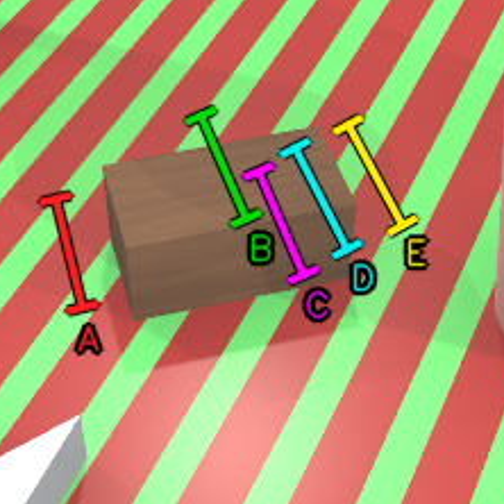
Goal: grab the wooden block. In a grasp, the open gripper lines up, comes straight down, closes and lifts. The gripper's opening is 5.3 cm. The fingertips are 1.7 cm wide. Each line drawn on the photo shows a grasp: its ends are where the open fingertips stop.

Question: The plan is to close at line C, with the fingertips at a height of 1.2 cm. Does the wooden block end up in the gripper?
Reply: Yes
